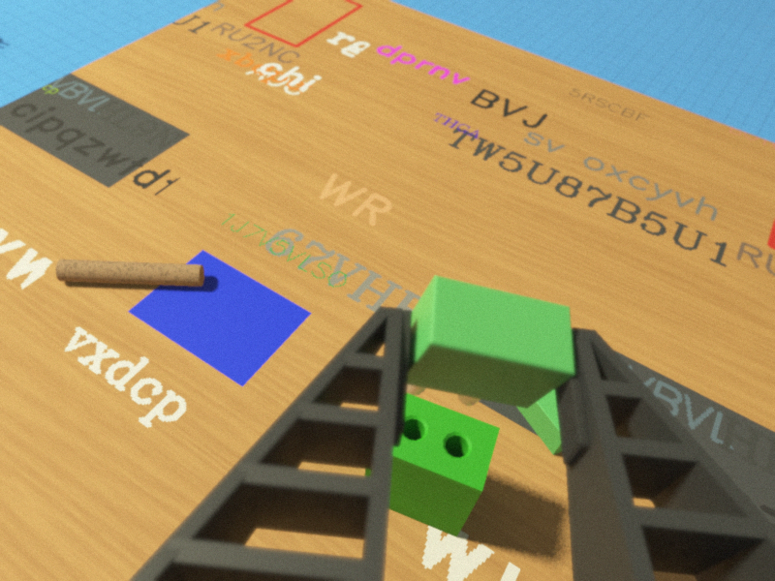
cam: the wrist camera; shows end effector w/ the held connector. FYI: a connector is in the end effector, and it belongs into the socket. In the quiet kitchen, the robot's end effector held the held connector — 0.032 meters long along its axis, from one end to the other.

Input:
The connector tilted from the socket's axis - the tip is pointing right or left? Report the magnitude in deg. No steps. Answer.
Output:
12° left
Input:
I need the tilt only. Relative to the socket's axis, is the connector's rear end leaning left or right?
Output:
Right
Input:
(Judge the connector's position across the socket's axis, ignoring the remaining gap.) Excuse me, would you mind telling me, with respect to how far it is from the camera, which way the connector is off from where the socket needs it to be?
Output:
Too near the camera
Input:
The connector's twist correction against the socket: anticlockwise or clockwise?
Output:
The twist correction is clockwise.
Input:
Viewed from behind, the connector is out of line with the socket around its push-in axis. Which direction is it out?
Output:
Counterclockwise
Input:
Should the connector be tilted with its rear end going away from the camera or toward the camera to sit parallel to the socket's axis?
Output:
Away
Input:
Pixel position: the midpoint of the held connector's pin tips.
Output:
(441, 390)
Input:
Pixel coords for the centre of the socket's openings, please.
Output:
(435, 436)
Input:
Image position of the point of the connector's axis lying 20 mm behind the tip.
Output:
(477, 352)
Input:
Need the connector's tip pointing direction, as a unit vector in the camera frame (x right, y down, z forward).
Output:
[-0.25, 0.49, 0.83]
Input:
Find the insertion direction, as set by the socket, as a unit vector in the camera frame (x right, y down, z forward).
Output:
[-0.08, 0.63, 0.77]
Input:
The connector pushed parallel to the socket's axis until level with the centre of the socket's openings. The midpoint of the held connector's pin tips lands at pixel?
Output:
(422, 453)
